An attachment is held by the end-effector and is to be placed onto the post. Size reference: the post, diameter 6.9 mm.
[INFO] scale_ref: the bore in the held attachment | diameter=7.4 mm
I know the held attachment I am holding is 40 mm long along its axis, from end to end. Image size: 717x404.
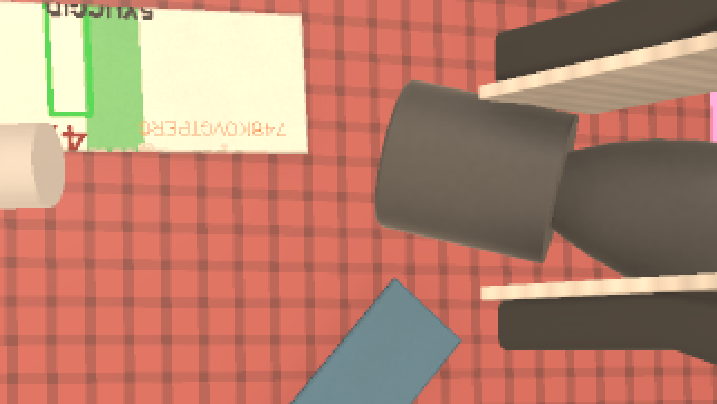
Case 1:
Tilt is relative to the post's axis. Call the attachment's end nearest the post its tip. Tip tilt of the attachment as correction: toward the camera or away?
As correction, the tip should be tilted 2° toward the camera.
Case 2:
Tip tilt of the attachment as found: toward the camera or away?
As found, the tip is tilted 2° away from the camera.
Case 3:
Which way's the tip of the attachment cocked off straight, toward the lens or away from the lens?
Away
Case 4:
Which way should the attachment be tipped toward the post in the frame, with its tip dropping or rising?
dropping
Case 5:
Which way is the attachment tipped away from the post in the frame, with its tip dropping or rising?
rising
